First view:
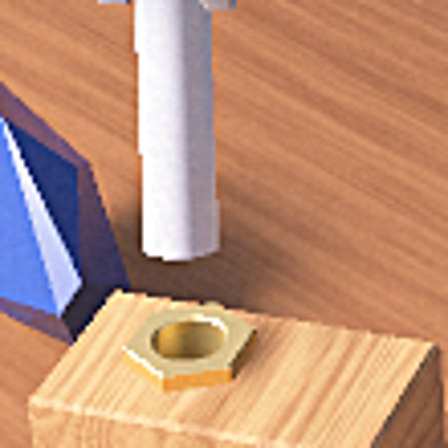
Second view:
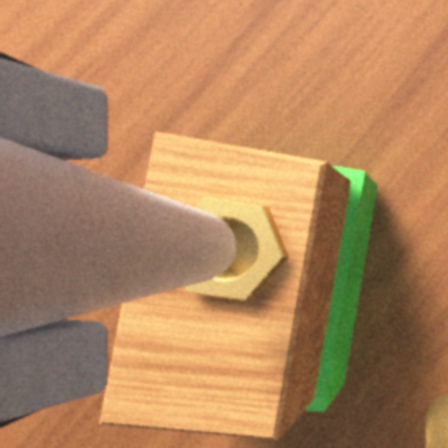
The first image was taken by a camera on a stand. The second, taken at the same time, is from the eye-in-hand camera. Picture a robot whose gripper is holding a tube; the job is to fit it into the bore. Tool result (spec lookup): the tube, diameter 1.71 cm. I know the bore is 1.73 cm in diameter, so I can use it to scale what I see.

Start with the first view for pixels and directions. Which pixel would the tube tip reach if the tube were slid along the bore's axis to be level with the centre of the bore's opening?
(191, 329)
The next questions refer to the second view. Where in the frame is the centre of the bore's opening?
(224, 248)
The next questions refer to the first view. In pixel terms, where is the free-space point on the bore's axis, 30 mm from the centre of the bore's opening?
(176, 231)
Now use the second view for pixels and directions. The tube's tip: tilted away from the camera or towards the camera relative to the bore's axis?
away
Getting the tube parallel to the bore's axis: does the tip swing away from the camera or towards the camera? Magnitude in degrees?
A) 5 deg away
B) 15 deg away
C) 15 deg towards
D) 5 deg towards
C
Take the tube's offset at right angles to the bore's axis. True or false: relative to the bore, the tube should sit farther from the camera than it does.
True
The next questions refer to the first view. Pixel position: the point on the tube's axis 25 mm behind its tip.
(178, 144)
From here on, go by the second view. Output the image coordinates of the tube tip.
(194, 246)
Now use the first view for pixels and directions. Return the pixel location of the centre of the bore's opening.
(189, 338)
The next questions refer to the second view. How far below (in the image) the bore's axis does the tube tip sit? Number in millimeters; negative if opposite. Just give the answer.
-0.4
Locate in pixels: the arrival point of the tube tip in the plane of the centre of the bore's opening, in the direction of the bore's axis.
(239, 247)
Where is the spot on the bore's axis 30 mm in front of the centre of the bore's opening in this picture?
(158, 248)
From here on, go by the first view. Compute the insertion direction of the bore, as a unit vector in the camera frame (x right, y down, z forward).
[0.09, 0.85, 0.52]
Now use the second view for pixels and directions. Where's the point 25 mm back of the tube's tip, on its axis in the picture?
(160, 245)
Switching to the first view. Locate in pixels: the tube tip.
(181, 247)
